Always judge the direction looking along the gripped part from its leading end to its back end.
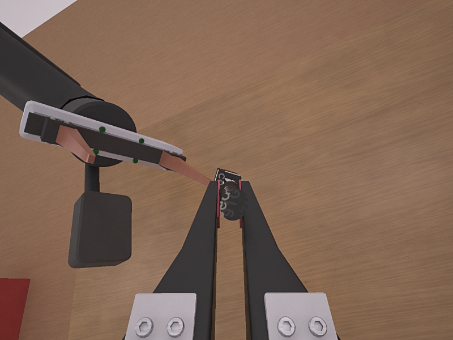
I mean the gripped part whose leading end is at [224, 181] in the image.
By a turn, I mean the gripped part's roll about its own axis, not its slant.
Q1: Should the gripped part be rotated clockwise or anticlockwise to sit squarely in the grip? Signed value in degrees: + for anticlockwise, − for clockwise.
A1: -16.9
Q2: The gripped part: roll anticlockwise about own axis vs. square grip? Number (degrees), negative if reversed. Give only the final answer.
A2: 16.9
